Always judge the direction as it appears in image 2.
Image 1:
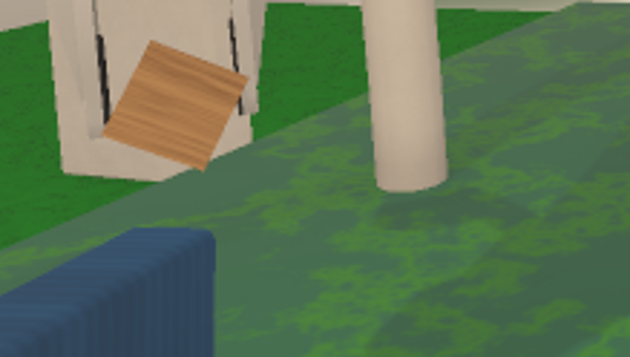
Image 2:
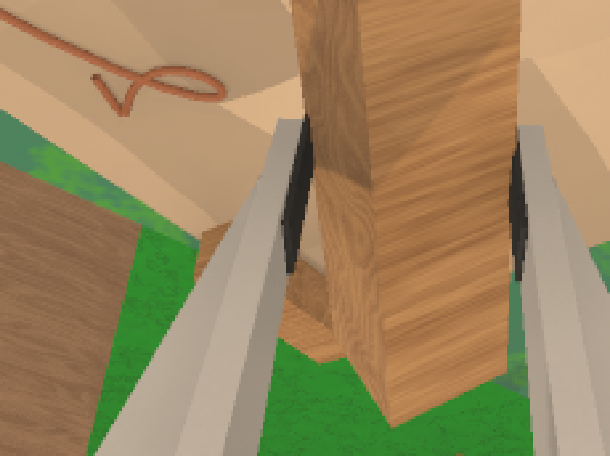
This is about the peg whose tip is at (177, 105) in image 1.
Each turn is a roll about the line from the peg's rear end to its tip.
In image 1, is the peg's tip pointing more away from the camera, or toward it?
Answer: toward
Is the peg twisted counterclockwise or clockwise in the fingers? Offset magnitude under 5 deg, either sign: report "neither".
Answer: counterclockwise
